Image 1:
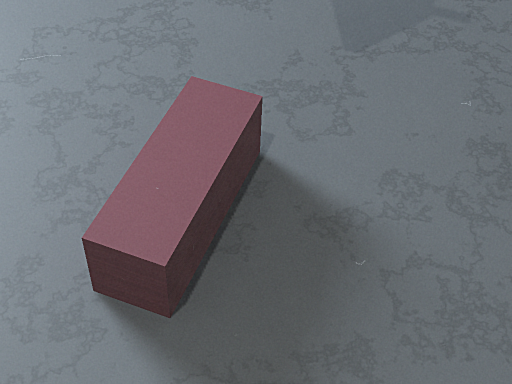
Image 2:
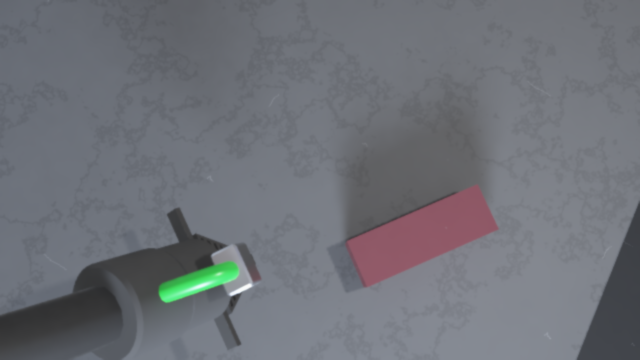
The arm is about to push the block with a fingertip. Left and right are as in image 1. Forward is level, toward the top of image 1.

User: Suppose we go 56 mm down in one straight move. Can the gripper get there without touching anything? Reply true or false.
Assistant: true
